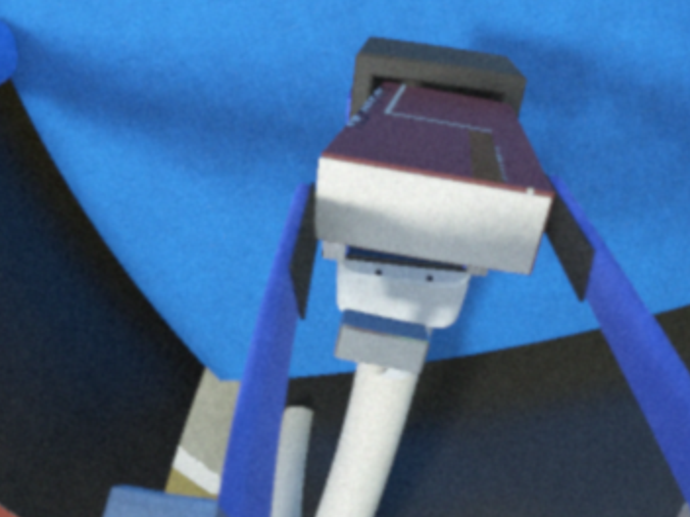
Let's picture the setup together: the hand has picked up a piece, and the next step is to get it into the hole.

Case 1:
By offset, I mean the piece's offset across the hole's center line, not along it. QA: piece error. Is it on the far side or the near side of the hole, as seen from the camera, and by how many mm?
Far side, 1.5 mm
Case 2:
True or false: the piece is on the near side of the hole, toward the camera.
False
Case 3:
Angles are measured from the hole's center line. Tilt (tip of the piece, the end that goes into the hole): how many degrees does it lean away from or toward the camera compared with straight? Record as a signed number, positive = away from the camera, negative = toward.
5.0°
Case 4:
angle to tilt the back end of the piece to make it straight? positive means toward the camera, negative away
-5.0°
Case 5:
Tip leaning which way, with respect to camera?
Away from the camera.
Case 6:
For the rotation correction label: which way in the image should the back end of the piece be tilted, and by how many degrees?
Right, 3.5°
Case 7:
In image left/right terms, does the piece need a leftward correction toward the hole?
Yes
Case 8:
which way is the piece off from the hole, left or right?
right
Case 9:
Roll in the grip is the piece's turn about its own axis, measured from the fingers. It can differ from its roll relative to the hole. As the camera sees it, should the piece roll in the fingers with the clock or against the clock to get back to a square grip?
against the clock
